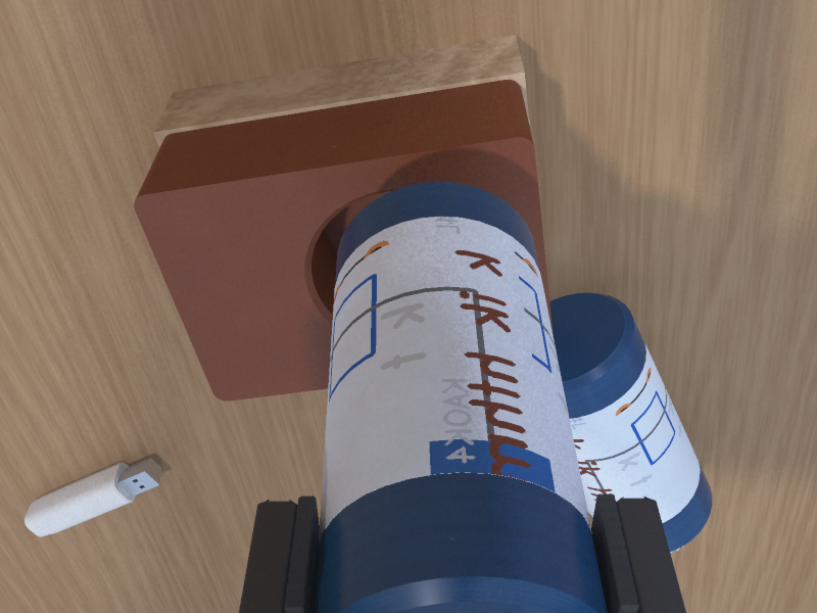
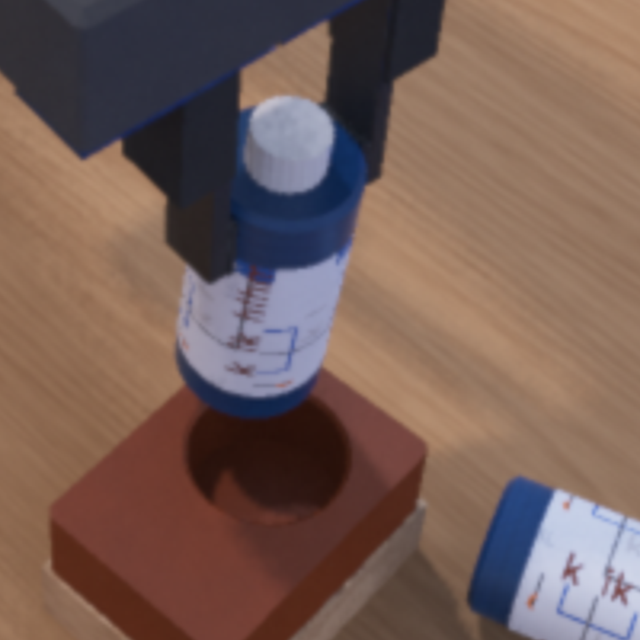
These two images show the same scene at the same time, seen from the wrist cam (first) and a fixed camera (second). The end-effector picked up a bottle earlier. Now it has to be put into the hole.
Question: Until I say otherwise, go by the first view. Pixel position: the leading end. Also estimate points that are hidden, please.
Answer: (435, 258)

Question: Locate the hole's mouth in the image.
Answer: (405, 275)

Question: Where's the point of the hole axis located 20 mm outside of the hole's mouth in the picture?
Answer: (404, 332)

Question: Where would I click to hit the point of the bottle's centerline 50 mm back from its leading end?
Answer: (449, 462)

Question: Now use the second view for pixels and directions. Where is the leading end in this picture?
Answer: (246, 358)

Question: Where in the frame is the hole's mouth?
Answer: (266, 451)

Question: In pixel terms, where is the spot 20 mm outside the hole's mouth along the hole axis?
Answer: (270, 407)

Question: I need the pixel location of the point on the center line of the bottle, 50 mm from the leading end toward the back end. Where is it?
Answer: (268, 245)

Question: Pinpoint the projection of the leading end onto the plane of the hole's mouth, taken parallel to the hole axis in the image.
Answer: (244, 396)

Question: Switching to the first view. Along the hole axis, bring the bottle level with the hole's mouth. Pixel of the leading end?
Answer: (434, 211)

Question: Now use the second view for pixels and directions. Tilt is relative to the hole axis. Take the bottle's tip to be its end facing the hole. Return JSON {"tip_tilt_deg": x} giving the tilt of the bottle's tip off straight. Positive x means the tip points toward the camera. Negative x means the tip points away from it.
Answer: {"tip_tilt_deg": -2}

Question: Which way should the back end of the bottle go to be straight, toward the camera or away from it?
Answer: Away from the camera, by 2°.

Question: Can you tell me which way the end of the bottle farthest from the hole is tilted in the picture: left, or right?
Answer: Right

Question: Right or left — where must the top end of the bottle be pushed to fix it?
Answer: It must be pushed to the left.

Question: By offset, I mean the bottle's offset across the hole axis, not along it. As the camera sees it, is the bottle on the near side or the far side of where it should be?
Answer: the far side

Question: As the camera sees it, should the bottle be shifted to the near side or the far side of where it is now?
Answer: the near side

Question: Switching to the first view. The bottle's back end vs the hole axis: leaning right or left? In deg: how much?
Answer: Right, 1 degree
